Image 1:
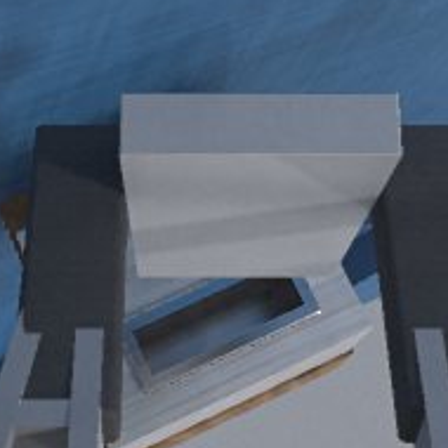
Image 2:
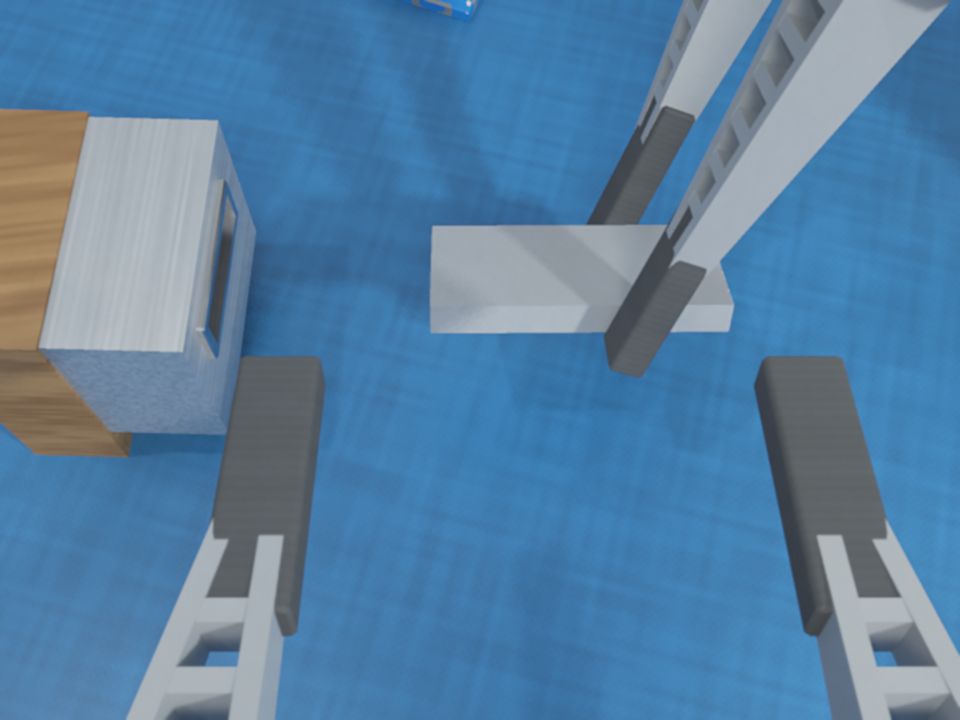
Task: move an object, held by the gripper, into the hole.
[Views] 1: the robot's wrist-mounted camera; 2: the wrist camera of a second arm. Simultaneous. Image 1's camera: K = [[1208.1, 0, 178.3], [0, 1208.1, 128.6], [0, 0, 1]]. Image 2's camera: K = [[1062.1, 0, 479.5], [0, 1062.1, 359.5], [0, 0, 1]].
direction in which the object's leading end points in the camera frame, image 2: [-1.00, 0.01, -0.02]
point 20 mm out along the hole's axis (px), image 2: (322, 271)
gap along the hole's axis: 0.042 m
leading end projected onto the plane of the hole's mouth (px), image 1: (215, 310)
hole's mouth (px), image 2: (222, 268)
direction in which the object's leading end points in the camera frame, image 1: [0.00, 0.32, 0.95]
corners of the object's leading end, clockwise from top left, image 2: (431, 226), (432, 251), (430, 333), (429, 306)
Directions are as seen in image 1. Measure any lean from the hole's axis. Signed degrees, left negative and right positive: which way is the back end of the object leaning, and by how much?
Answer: -2°
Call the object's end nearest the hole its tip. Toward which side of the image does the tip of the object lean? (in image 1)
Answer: Right
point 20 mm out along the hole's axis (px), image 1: (227, 294)
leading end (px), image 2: (431, 277)
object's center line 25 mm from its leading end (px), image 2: (555, 276)
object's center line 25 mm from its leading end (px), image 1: (243, 210)
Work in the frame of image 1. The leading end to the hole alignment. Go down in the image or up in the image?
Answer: down
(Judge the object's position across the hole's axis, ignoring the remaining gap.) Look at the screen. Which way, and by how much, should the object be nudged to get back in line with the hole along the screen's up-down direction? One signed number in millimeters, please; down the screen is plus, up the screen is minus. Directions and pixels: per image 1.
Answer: +1 mm
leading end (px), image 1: (234, 254)
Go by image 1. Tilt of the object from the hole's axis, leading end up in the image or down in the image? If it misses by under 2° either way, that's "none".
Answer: none
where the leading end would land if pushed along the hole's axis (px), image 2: (223, 272)
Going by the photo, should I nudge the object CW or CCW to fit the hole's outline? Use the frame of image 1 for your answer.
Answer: Nudge it 25° CCW.
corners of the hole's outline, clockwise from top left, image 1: (132, 330), (283, 261), (304, 304), (152, 375)
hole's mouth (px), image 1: (219, 317)
